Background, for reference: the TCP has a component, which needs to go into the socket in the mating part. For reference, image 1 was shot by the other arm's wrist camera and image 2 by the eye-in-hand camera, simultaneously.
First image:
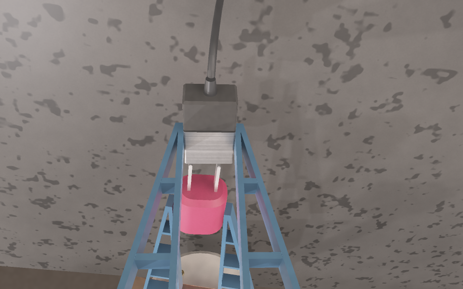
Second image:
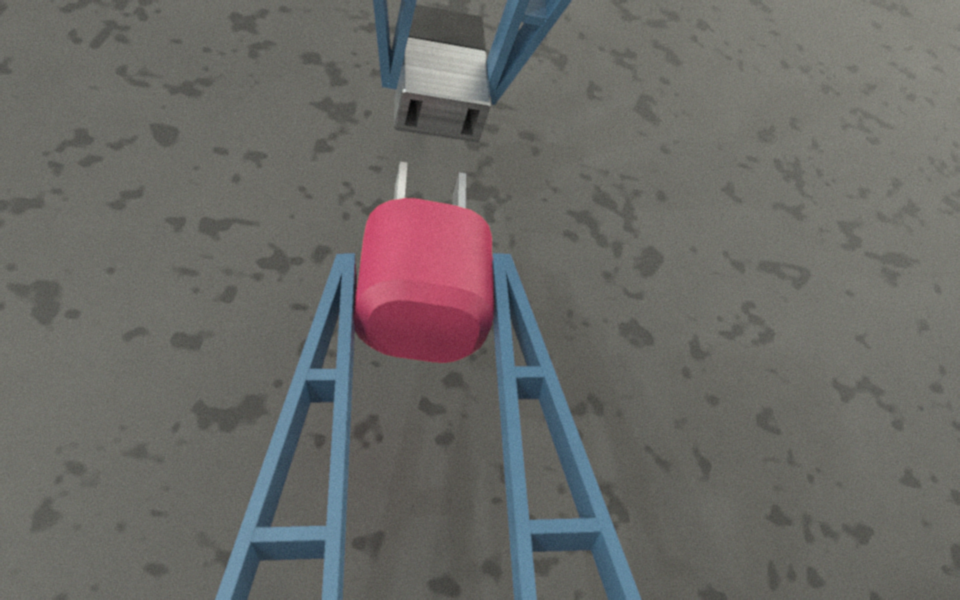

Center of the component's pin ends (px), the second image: (430, 177)
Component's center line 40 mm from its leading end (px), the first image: (199, 216)
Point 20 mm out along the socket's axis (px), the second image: (444, 183)
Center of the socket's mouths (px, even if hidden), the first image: (208, 153)
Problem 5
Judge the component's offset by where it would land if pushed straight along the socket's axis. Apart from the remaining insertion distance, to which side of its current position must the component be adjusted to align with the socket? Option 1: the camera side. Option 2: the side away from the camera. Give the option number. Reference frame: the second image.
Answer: 1
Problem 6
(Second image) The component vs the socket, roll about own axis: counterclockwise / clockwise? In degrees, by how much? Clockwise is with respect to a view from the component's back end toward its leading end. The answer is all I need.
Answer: 0 deg
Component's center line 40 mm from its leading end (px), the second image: (423, 319)
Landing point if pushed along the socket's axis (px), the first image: (205, 142)
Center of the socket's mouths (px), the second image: (442, 117)
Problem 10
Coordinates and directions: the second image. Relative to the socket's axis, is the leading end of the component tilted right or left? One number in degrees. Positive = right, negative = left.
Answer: 3
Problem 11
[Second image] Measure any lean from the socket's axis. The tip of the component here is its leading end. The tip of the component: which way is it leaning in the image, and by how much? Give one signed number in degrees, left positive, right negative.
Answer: -3°
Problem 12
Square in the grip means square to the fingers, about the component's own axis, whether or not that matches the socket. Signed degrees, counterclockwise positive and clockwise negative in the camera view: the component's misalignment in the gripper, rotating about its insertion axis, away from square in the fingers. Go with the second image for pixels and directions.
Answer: -10°
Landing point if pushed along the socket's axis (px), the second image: (429, 139)
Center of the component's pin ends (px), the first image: (204, 161)
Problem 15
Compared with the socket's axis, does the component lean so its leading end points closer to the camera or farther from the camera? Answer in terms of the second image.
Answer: Farther
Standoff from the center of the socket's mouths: 12 mm
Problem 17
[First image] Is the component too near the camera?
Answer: No
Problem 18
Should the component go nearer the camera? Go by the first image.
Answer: Yes
